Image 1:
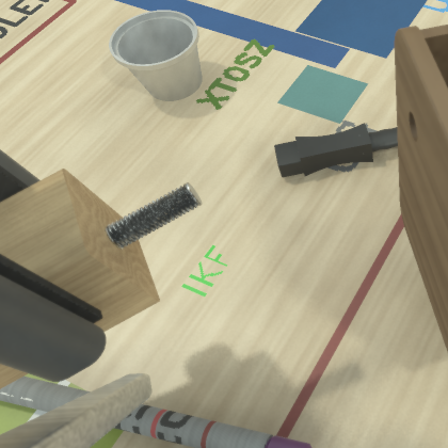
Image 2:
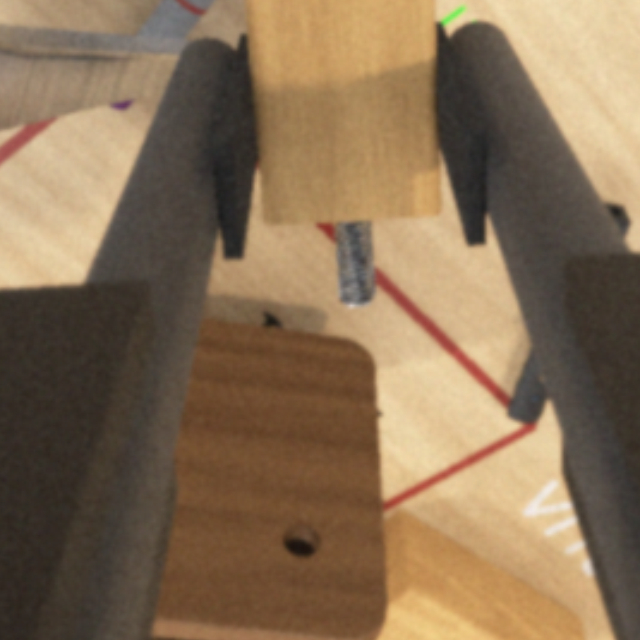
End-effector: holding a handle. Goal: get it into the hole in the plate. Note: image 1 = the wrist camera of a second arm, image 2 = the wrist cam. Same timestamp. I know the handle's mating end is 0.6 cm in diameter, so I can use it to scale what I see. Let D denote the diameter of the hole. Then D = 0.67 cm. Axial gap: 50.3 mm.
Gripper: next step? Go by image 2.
Tilt the handle's rear end 15° to the right and 7° nearer to the camera, pivoting on its leading end. Shift the handle 6.7 mm nearer to the camera. Then guide it straight in.
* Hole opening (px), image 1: (413, 126)
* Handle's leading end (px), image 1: (195, 193)
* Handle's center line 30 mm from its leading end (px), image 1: (71, 260)
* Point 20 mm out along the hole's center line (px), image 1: (325, 146)
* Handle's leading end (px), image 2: (357, 297)
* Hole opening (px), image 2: (301, 540)
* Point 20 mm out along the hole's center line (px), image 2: (320, 462)
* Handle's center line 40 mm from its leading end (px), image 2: (342, 55)
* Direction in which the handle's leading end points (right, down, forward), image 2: [0.07, 0.93, 0.35]
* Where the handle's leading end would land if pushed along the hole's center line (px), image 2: (307, 508)
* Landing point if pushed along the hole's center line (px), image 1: (412, 145)
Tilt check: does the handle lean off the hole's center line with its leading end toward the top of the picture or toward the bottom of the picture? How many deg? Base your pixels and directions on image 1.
Up, 16°
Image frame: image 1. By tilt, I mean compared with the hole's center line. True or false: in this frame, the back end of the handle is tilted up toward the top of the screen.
False
